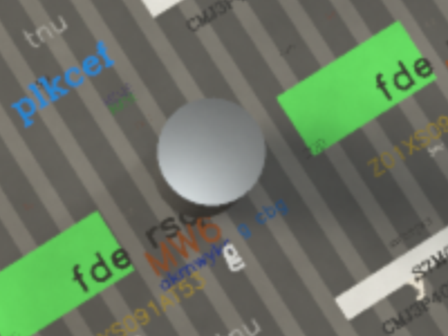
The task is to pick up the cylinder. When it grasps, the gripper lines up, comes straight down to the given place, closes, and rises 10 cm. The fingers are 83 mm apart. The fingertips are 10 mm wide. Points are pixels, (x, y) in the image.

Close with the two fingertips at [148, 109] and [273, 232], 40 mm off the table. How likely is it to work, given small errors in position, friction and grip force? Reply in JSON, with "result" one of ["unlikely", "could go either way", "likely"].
{"result": "likely"}
